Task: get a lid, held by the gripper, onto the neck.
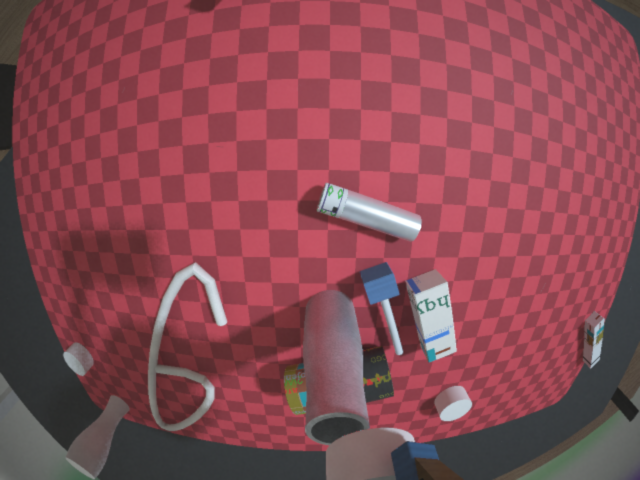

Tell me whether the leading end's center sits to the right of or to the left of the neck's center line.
right
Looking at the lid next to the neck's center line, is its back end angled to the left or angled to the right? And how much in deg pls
0 degrees
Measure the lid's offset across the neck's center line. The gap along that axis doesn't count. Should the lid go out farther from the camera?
Yes
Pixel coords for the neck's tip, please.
(337, 431)
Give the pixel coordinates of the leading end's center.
(370, 450)
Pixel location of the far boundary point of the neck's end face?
(340, 445)
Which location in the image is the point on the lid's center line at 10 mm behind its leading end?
(374, 477)
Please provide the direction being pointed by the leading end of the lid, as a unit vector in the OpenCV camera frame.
[0.00, -0.31, 0.95]
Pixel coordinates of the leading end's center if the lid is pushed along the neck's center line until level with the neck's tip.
(366, 421)
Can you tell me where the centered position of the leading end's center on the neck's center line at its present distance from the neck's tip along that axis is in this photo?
(339, 459)
